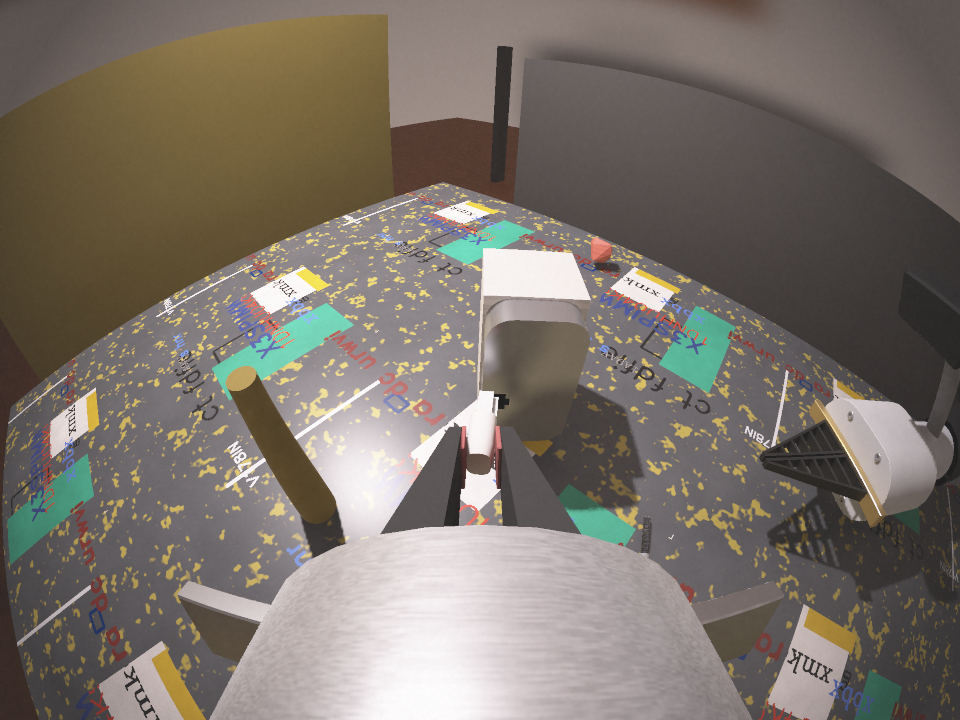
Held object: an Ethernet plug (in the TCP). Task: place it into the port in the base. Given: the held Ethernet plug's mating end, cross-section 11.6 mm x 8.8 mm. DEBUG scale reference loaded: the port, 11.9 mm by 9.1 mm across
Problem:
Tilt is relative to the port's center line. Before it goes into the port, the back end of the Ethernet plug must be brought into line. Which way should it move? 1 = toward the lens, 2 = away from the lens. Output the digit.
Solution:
2

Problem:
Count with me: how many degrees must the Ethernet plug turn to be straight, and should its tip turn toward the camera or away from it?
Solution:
5 degrees, toward the camera.
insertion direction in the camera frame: [0.00, -0.68, 0.73]

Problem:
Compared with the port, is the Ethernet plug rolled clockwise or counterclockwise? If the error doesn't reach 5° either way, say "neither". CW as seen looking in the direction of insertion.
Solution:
neither
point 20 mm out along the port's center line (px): [499, 433]
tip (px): [486, 399]

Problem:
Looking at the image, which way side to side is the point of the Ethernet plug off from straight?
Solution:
Right

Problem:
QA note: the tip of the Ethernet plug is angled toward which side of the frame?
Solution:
Right
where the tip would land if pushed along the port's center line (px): [486, 383]
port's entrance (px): [498, 401]
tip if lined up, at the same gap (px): [499, 417]

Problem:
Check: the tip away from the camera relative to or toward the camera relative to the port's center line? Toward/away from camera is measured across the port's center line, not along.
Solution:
toward
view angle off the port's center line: 50°
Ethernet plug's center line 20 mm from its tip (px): [482, 431]

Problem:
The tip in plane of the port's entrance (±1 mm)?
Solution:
no
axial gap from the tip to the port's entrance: 11 mm
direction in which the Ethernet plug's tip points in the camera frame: [0.10, -0.61, 0.79]
